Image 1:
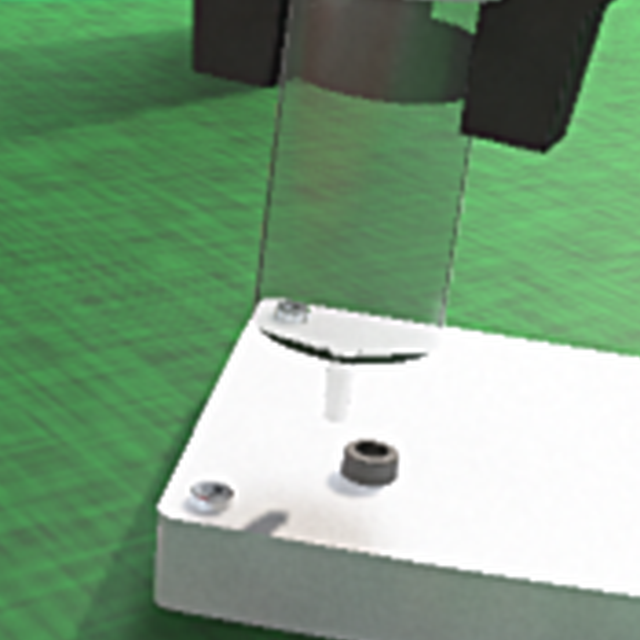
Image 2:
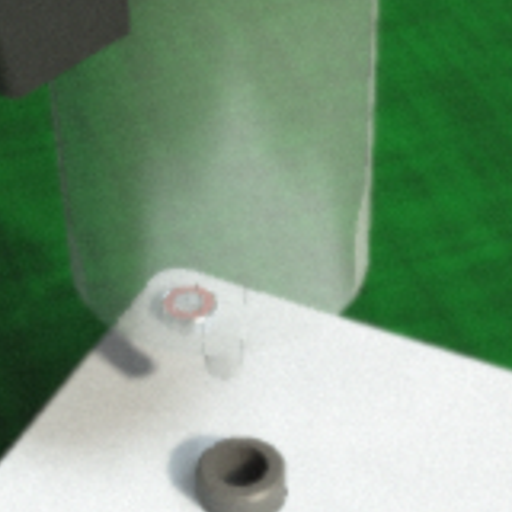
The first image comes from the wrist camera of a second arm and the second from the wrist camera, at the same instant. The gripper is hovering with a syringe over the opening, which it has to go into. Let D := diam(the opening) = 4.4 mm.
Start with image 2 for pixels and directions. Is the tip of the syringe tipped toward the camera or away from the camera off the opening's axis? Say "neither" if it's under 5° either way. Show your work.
If it were straight, the syringe would be seen about 46° from end-on
It's seen about 46° from end-on
Its top leans 46 - 46 = 0°
=> neither
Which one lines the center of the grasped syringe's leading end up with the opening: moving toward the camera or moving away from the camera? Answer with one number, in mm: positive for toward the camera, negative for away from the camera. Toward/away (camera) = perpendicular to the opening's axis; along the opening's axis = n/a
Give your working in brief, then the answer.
Image 2: tip at (224, 366), opening at (241, 465)
Image 1: tip at (334, 417), opening at (372, 449)
Let g be the gap along the axis, d the offset away from image 2's camera, and s the offset to the right in image 2
s ≈ -1.0 mm
In image 2 it looks 8.0 mm out along the axis: 0.68 g + 0.74 d = 8.0
In image 1 it looks 3.1 mm out along the axis: 0.9 g - 0.19 d + 0.4 s = 3.1
Solving: g = 5.2 mm, d = 6.1 mm
=> +6.1
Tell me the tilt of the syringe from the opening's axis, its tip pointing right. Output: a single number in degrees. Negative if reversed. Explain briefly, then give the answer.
Tip at (224, 366)
30 mm back along its center line: (210, 47)
If it were straight, that would be at (210, 47)
The difference has a component of 0.0 px left
At about 14.82 px/mm, that's 0.0 / 14.82 = 0.0 mm
Its top leans asin(0.0 / 30) = 0° that way
=> 0
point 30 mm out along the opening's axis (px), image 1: (405, 217)
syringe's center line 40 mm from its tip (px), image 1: (379, 90)
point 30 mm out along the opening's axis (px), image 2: (230, 163)
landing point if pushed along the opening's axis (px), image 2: (226, 412)
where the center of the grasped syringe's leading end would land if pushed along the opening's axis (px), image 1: (329, 456)
